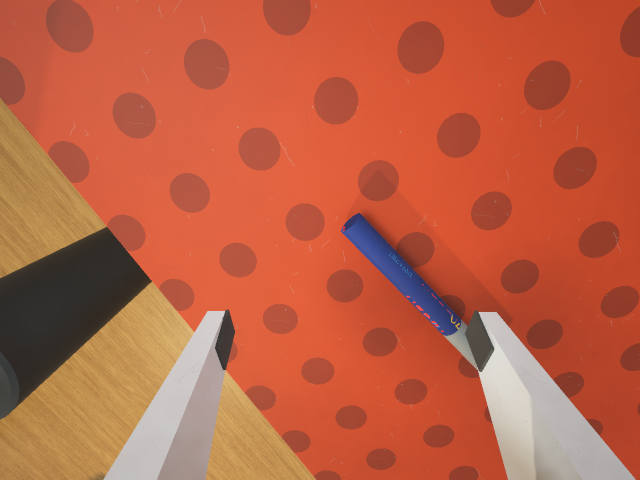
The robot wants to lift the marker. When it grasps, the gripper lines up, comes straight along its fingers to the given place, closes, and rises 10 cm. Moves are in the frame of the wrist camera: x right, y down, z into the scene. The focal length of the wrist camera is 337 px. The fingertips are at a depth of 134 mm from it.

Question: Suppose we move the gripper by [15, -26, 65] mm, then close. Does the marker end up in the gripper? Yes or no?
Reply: No

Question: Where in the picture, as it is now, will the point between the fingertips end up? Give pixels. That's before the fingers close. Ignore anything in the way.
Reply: [365, 250]

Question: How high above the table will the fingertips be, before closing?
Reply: 18 mm
